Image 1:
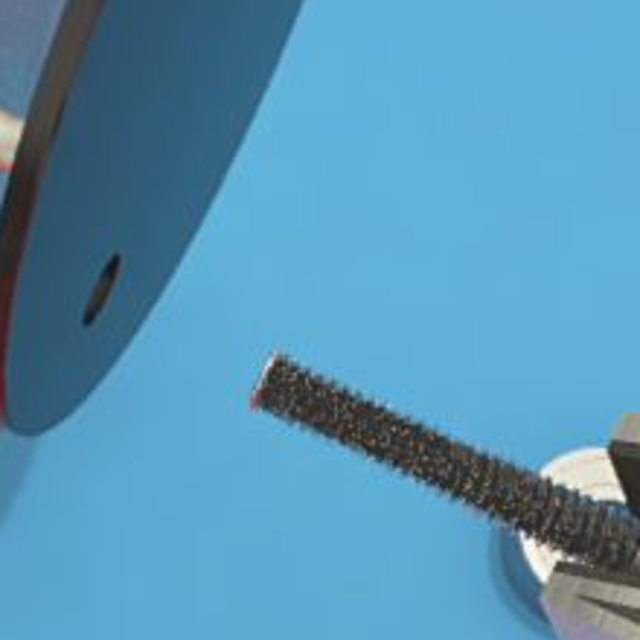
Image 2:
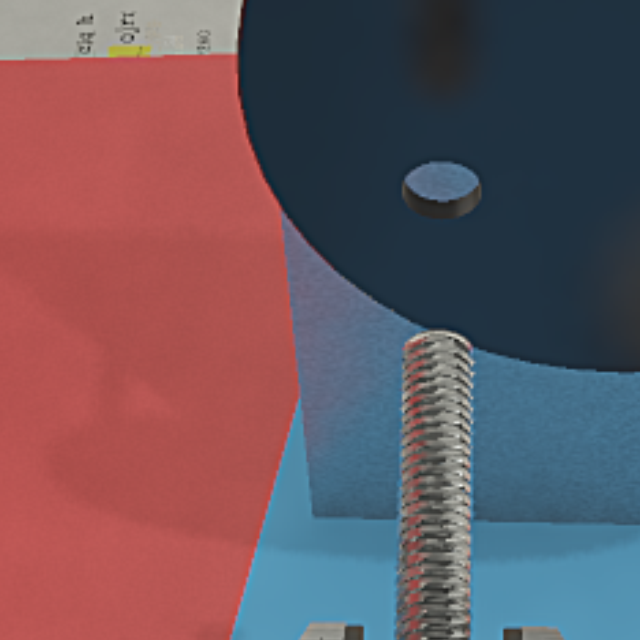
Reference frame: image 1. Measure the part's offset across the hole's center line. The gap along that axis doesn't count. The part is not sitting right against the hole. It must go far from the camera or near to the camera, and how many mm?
Near to the camera, by 2.3 mm.

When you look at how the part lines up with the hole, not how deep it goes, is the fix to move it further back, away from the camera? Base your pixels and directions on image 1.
No

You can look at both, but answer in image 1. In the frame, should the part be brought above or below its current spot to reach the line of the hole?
Above
